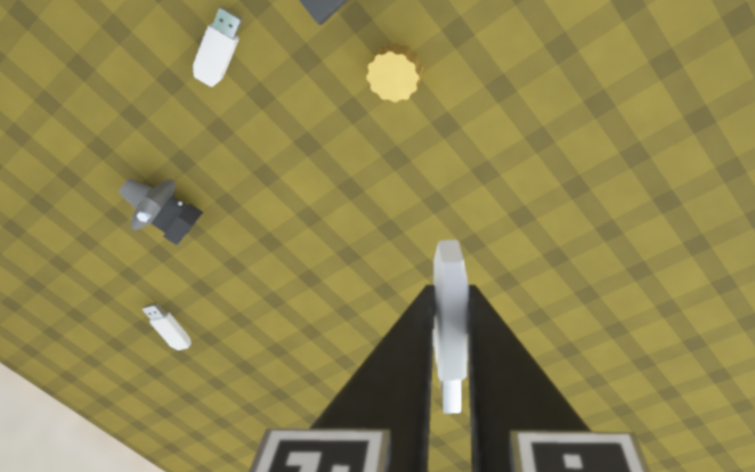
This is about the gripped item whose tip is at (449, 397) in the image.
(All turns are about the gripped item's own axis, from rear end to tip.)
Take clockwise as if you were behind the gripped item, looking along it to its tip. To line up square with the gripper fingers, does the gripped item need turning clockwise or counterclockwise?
clockwise
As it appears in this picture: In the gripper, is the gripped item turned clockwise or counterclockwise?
counterclockwise
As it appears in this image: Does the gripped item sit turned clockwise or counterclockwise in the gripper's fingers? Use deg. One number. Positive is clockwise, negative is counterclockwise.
-7
